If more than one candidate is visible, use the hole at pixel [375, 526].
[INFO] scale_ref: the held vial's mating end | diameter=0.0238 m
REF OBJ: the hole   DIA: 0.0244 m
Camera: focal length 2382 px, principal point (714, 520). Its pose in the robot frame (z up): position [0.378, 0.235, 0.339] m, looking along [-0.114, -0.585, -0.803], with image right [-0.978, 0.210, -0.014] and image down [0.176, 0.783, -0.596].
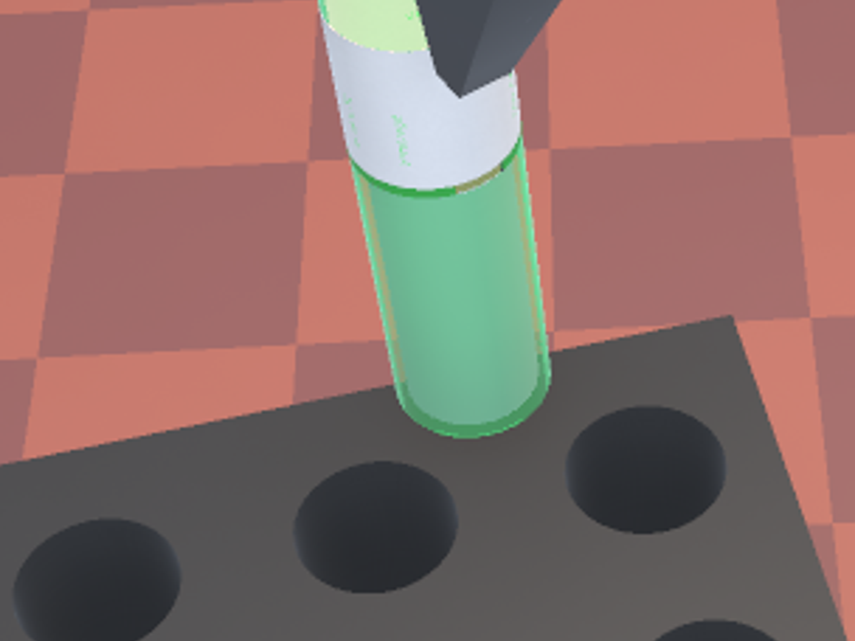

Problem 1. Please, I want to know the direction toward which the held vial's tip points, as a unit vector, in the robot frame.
[-0.01, 0.02, -1.00]
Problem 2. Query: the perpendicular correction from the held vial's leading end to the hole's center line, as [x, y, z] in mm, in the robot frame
[18.3, 22.8, 0.0]
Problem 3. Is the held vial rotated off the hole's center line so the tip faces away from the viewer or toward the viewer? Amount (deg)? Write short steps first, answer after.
Tip at (473, 382)
50 mm back along its center line: (435, 141)
If it were straight, that would be at (439, 146)
The difference has a component of 5.6 px away from the viewer
At about 5.16 px/mm, that's 5.6 / 5.16 = 1.1 mm
Its top leans asin(1.1 / 50) = 1° that way, so its tip points toward the viewer
Final answer: toward, 1°
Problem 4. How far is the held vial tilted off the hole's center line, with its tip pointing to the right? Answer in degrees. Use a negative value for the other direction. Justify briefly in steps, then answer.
Tip at (473, 382)
50 mm back along its center line: (435, 141)
If it were straight, that would be at (439, 146)
The difference has a component of 2.7 px to the left
At about 7.34 px/mm, that's 2.7 / 7.34 = 0.4 mm
Its top leans asin(0.4 / 50) = 0° that way
Final answer: 0
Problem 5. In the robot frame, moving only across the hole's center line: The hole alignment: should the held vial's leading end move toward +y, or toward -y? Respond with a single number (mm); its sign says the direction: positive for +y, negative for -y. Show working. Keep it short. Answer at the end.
Move to the right ≈ -18.2 mm, along [-1.00, 0.00, 0.00]
Move away from the viewer ≈ -22.8 mm, along [0.00, -1.00, 0.00]
y: -18.2 × 0.0 + -22.8 × -1.0 = 22.8 mm
Final answer: 22.8
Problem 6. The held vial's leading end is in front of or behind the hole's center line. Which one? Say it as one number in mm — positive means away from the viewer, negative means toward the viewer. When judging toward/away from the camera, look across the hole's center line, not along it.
22.8
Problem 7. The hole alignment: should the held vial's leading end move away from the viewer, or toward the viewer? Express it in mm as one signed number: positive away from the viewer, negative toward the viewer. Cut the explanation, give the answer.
-22.8
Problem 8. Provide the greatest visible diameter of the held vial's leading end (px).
140 px
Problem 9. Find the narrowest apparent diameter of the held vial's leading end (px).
104 px
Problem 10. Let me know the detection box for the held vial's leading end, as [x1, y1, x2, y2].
[404, 330, 543, 435]
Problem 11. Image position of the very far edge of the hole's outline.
(365, 462)
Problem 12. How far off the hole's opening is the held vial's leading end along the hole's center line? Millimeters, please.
1.7 mm
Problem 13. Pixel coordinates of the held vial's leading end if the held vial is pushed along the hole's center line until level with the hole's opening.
(474, 389)
